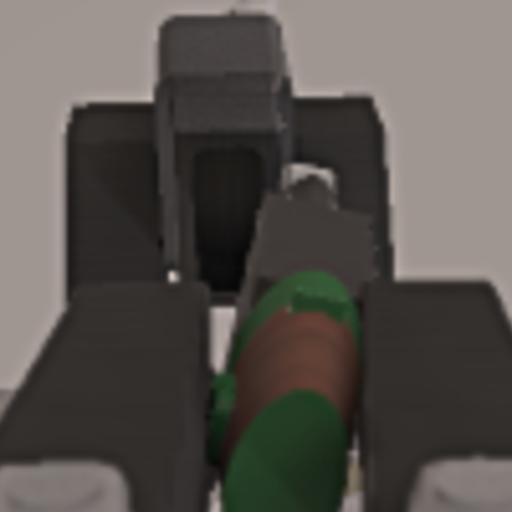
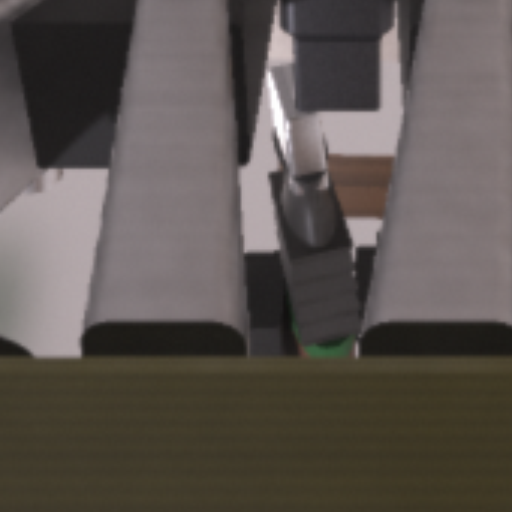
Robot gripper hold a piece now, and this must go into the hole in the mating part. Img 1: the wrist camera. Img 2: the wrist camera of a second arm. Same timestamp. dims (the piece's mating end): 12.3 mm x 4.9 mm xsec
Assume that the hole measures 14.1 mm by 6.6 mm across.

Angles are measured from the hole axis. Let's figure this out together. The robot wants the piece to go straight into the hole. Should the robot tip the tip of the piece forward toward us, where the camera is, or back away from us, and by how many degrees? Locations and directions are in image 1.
Forward toward us, 4 degrees.

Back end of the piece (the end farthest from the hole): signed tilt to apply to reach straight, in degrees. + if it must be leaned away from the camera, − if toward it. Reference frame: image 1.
4°

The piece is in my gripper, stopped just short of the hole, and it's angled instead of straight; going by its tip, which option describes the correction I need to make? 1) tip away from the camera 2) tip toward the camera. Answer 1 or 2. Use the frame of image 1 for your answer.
2

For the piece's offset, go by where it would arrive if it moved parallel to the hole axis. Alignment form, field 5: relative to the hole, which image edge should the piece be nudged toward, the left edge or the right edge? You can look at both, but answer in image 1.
Left edge

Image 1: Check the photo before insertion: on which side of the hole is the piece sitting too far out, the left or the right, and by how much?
The right, 5.9 mm

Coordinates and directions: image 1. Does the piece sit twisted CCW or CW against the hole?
It sits twisted 14° CW.

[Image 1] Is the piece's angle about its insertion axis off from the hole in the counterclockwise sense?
No.

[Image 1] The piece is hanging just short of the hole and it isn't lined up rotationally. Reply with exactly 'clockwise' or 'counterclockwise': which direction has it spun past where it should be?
clockwise

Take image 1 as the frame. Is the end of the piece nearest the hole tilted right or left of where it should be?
right

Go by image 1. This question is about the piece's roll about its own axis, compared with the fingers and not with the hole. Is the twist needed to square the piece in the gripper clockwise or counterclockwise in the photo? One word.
counterclockwise

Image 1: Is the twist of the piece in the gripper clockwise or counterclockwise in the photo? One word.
clockwise
